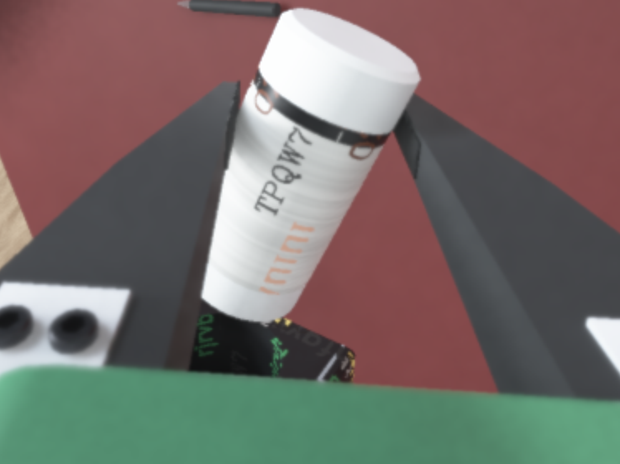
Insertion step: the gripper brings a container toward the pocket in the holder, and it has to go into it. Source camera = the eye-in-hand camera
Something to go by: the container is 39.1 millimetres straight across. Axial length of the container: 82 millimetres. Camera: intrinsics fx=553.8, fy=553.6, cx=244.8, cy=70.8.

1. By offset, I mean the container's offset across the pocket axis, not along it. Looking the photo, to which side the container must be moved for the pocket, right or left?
Left
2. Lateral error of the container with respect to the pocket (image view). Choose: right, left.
Right
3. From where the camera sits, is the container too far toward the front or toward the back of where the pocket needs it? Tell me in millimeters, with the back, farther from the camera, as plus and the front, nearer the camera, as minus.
-4.7 mm
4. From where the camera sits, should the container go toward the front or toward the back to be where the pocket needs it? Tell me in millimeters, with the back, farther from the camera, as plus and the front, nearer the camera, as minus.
+4.7 mm
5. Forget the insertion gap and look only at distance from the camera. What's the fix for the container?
Move it away from the camera.
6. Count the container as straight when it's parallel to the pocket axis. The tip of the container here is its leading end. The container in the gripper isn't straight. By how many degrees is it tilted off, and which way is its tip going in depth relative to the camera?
7°, tip away from the camera
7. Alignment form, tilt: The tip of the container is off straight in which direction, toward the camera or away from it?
The tip is off straight by 7° away from the camera.
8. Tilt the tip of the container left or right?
Right
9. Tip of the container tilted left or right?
Left
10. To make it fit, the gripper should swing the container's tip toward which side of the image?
Right
